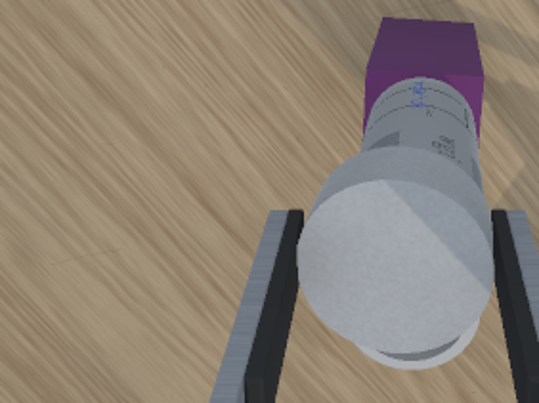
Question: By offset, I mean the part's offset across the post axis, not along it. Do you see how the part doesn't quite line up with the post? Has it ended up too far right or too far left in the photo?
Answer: It's ended up too far left.
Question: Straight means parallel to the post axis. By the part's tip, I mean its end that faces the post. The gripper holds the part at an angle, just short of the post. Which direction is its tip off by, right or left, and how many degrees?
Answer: Right, 3 degrees
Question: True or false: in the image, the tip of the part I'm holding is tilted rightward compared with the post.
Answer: True
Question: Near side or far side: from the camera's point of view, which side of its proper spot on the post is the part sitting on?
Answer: Near side
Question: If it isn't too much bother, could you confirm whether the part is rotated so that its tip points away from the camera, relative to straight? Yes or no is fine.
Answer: No
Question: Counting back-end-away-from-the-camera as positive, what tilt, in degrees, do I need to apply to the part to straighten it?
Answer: -3 degrees
